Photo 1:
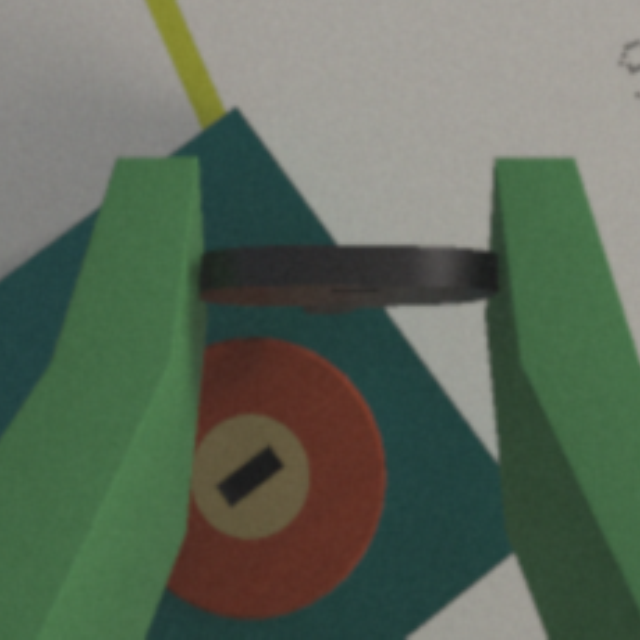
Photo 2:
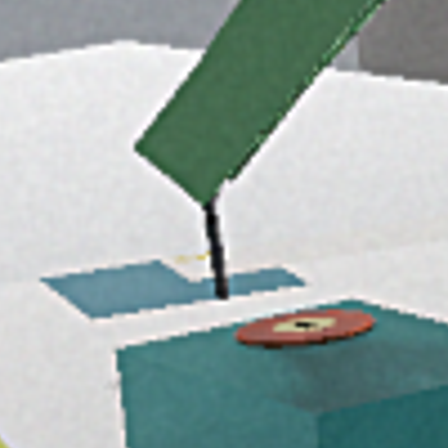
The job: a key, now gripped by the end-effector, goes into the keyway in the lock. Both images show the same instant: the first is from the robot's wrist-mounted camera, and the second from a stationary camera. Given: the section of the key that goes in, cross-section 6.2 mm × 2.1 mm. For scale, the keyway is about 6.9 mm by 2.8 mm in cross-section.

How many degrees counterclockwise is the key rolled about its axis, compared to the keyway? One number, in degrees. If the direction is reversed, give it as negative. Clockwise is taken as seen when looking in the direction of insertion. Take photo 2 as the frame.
-37
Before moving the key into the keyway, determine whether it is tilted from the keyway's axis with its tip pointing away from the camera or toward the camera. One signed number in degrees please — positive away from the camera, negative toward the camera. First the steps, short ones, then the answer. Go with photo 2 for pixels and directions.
If it were straight, the key would be seen about 79° from end-on
It's seen about 86° from end-on
Its rear end leans 86 - 79 = 7° away from the camera, so its tip points toward the camera
Answer: -7
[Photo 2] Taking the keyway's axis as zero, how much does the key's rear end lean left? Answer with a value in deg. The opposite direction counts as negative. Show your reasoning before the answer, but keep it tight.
Tip at (222, 300)
10 mm back along its center line: (215, 250)
If it were straight, that would be at (217, 251)
The difference has a component of 1.7 px left
At about 4.96 px/mm, that's 1.7 / 4.96 = 0.3 mm
Its rear end leans asin(0.3 / 10) = 2° that way, so its tip points right
Answer: 2
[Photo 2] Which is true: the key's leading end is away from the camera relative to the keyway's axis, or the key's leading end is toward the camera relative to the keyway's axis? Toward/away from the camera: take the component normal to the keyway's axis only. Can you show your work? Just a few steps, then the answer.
Tip at (222, 300), keyway at (304, 325)
Gap along the axis ≈ 4.9 mm
Pushed straight in, it lands at (225, 324)
Its miss has a component of 10.1 px away from the camera
Scale that way ≈ 1.0 px/mm
Offset = 10.1 / 1.0 = 10.1 mm
Answer: Away
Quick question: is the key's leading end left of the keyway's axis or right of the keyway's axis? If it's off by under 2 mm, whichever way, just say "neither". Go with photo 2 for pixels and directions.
Left
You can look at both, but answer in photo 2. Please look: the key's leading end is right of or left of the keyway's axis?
Left
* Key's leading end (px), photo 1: (316, 304)
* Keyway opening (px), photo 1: (250, 476)
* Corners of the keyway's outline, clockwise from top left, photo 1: (215, 485), (269, 443), (285, 466), (230, 508)
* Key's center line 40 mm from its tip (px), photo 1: (354, 270)
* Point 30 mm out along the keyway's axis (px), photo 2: (287, 176)
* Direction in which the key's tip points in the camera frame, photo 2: [0.15, 0.99, -0.07]
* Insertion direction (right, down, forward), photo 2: [0.12, 0.99, 0.05]
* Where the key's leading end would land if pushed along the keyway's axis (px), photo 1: (318, 304)
